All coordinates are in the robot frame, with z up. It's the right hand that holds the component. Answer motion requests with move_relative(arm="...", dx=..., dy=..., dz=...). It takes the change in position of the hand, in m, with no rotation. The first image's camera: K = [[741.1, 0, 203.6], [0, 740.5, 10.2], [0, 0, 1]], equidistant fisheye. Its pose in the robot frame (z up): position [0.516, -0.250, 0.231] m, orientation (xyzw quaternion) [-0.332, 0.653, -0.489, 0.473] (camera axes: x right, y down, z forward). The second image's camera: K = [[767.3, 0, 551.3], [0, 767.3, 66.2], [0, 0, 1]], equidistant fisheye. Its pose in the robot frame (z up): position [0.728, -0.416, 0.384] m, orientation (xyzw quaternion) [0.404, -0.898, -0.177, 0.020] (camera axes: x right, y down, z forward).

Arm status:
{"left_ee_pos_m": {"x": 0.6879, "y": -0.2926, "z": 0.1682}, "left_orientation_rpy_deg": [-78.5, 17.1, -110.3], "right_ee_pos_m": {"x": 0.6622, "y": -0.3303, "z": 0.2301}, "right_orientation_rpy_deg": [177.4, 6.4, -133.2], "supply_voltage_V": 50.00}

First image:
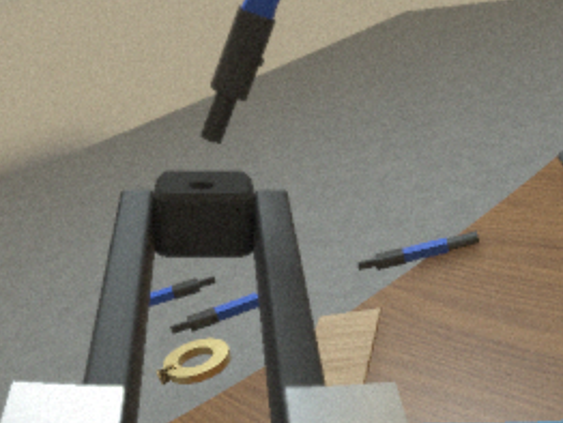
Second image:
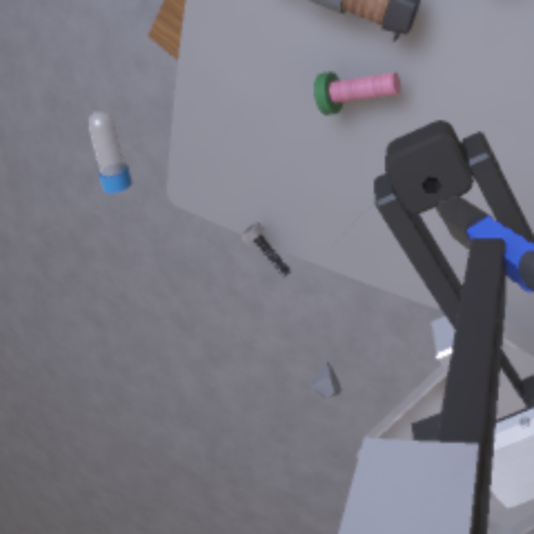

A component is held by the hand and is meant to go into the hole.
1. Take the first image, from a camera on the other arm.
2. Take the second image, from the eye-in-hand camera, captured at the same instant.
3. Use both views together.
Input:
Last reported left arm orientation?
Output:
[-78.5, 17.1, -110.3]
